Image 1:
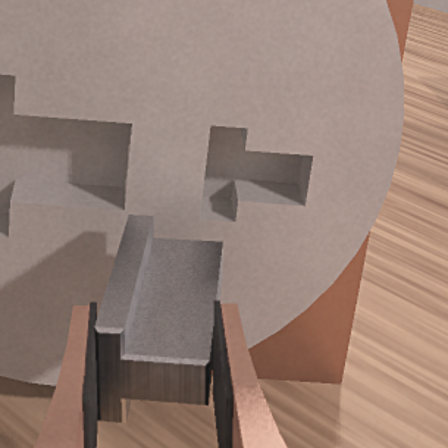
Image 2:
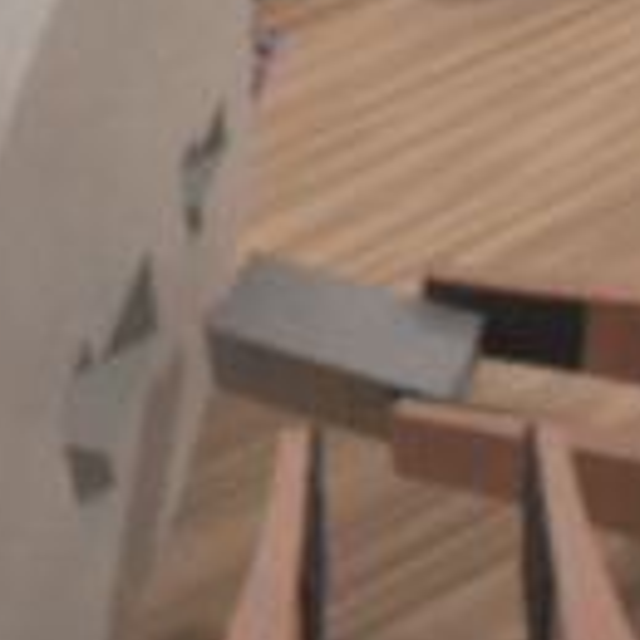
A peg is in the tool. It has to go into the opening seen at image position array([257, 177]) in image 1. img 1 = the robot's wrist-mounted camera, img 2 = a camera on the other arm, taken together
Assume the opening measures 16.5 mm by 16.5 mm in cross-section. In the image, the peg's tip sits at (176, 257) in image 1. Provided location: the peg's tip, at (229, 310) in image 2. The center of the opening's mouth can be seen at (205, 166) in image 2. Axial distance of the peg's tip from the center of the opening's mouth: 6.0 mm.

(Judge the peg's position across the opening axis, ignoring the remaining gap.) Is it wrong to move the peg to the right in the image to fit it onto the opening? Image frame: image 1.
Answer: No
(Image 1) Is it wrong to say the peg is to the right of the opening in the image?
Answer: Yes
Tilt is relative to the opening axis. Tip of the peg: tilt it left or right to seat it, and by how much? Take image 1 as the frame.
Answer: Left by 7°
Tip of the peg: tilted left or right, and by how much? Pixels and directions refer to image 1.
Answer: Right by 7°
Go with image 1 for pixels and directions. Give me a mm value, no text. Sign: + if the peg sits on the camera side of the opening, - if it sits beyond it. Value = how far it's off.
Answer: -8.8
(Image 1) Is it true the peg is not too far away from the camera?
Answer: No
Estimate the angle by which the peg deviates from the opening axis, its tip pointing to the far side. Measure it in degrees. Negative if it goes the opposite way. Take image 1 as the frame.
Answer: 2
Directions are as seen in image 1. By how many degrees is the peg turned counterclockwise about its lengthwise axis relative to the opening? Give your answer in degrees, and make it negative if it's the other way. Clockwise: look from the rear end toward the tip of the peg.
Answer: 5
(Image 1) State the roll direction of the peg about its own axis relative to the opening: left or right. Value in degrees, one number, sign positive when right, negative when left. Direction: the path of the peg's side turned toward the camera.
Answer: -5
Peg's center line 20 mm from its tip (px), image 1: (161, 331)
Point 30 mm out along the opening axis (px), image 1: (282, 283)
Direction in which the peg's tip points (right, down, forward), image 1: [0.14, -0.34, 0.93]
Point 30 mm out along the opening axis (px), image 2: (445, 209)
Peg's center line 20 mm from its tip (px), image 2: (382, 356)
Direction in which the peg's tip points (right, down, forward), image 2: [-0.94, -0.24, 0.25]
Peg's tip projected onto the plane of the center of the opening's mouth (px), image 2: (183, 300)
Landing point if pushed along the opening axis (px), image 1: (174, 237)
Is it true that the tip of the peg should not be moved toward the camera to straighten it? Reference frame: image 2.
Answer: No
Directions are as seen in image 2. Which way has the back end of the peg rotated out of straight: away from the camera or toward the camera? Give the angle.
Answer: Toward the camera, 5°
